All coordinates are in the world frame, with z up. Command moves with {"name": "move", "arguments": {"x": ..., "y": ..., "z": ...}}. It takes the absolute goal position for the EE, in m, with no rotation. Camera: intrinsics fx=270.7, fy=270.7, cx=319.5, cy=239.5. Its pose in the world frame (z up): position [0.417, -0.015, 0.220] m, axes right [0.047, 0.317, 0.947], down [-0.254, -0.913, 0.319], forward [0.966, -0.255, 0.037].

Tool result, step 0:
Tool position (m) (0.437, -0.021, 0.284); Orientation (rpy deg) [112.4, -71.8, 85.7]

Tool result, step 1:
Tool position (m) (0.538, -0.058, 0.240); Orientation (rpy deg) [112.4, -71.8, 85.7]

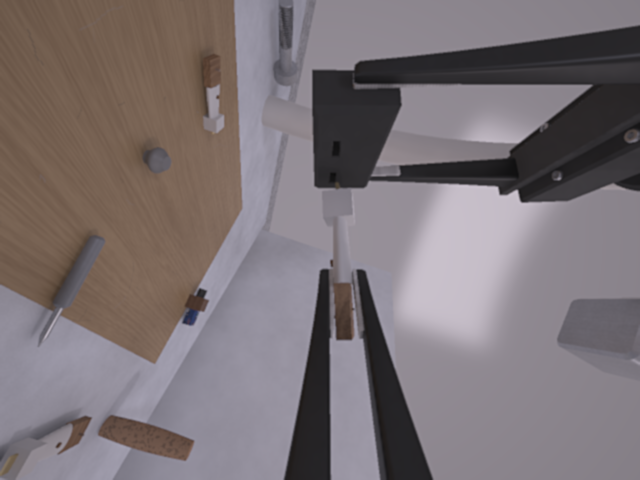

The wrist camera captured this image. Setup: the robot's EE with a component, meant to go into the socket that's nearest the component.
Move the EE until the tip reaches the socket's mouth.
{"name": "move", "arguments": {"x": 0.539, "y": -0.055, "z": 0.236}}
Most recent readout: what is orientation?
[112.4, -71.8, 85.7]
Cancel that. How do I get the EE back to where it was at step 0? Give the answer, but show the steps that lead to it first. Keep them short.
Now at (0.538, -0.058, 0.240)
Move by (-0.101, 0.037, 0.044)
x: 0.538 - 0.101 = 0.437
y: -0.058 + 0.037 = -0.021
z: 0.240 + 0.044 = 0.284
Answer: {"name": "move", "arguments": {"x": 0.437, "y": -0.021, "z": 0.284}}
